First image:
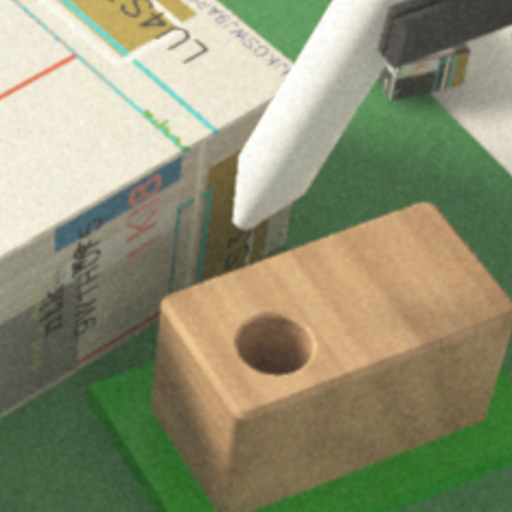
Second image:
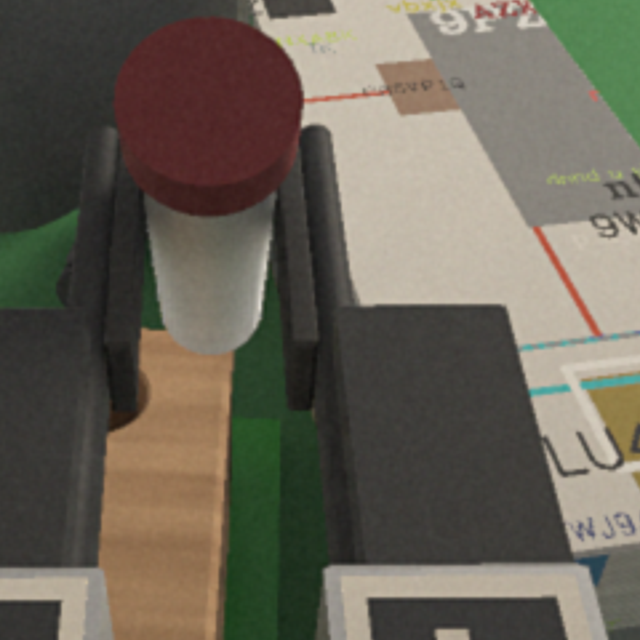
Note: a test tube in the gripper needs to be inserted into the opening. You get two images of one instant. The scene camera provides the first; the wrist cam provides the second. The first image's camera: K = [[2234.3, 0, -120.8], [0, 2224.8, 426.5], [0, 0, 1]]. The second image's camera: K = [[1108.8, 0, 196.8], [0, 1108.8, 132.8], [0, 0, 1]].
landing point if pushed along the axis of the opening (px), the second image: (211, 402)
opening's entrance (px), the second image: (101, 393)
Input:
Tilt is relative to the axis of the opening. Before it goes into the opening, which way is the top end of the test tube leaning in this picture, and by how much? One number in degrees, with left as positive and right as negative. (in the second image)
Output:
2°
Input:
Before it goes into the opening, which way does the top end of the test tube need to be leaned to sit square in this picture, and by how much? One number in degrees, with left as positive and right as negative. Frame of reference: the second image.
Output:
-2°
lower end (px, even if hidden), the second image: (210, 330)
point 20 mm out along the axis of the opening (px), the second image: (91, 301)
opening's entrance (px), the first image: (275, 343)
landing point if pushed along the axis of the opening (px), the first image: (233, 279)
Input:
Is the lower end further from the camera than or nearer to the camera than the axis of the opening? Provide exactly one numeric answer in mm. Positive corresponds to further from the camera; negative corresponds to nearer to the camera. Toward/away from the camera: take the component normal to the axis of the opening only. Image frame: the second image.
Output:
-3.0
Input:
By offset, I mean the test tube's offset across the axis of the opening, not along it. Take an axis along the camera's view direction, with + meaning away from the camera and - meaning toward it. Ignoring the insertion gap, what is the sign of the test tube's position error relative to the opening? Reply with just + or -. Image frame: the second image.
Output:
-
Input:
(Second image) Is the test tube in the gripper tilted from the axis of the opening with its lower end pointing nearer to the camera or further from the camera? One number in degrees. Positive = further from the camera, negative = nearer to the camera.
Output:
27
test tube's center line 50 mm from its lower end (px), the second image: (209, 196)
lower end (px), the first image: (241, 223)
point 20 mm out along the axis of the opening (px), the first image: (287, 273)
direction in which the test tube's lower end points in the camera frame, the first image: [-0.37, 0.71, 0.60]
